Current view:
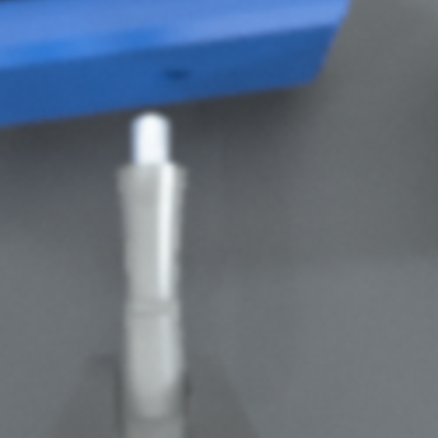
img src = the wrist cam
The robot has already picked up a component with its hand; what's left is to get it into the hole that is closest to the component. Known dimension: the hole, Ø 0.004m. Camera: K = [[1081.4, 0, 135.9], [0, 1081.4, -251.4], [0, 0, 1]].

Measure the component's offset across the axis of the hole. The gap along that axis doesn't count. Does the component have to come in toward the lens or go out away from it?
out

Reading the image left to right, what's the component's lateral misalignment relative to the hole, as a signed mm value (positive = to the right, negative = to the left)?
-3.1 mm

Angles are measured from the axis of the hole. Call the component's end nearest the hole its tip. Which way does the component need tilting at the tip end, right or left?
Left
